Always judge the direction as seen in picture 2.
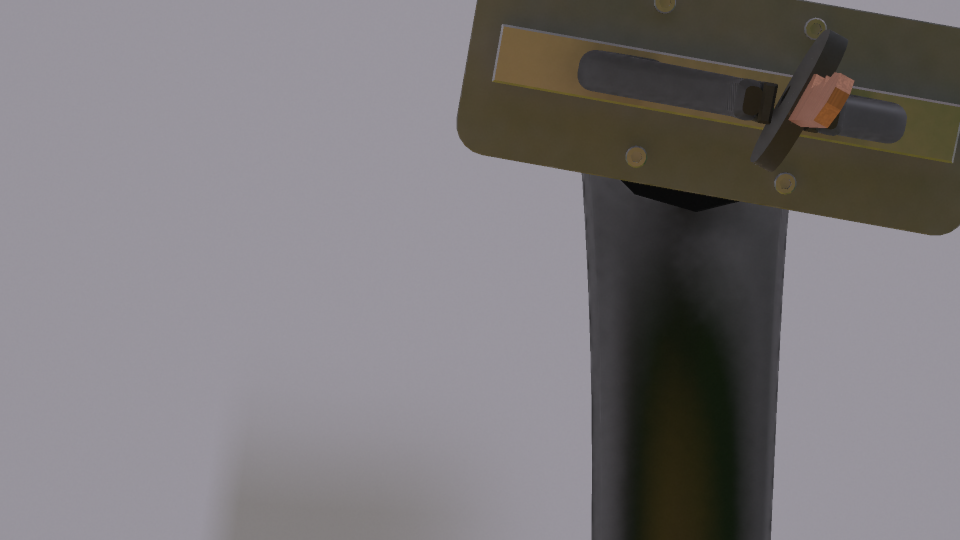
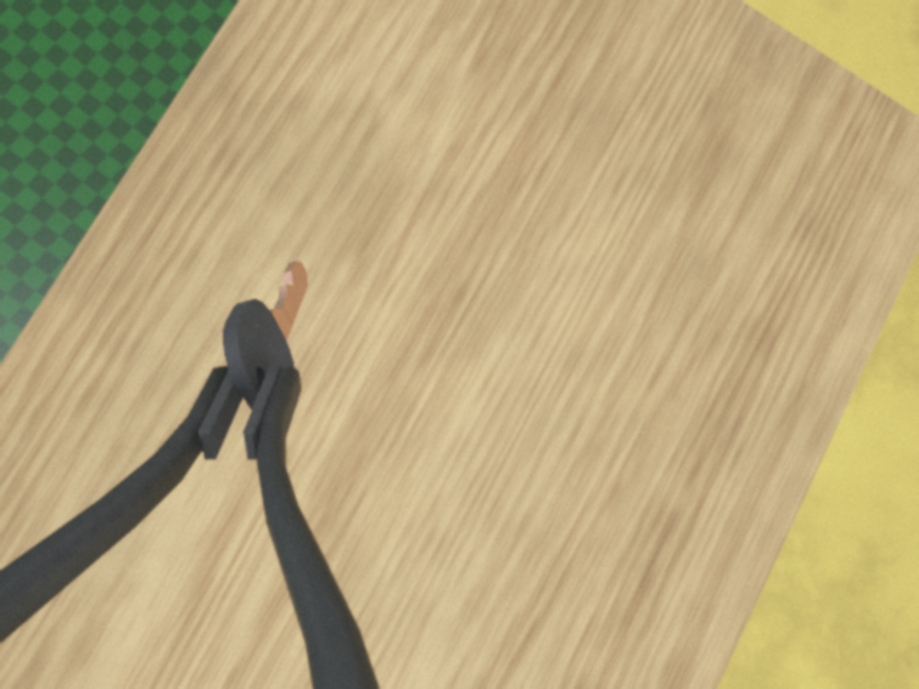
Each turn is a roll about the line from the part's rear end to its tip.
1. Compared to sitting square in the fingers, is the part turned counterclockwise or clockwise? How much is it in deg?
19° counterclockwise
